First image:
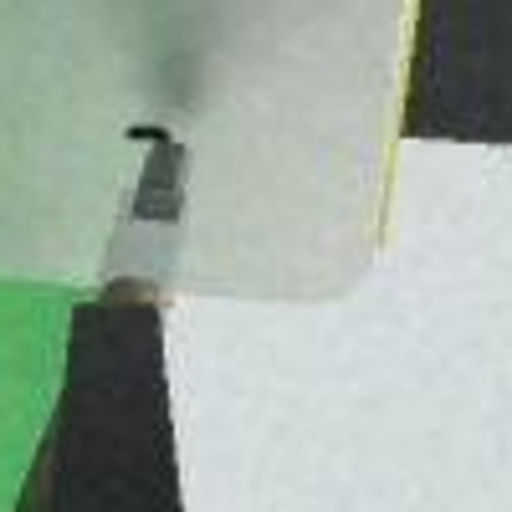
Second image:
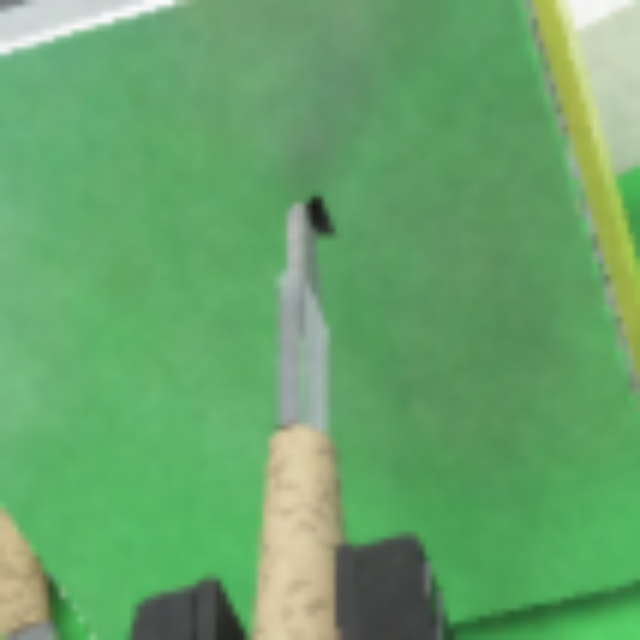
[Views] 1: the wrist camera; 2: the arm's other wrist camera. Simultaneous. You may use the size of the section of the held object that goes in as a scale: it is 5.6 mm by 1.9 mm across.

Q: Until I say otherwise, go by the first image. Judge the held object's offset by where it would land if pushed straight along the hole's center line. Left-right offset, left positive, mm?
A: -3 mm

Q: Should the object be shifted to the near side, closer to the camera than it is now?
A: No

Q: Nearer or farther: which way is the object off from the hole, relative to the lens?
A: Nearer
